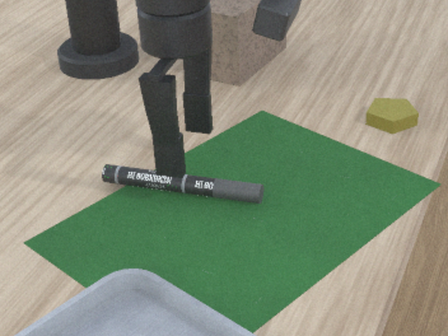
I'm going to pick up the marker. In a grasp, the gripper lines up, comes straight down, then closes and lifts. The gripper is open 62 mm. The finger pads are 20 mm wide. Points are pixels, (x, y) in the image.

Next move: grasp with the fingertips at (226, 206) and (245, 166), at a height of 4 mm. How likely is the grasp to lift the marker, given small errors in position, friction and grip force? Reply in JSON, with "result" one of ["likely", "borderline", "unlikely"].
{"result": "likely"}
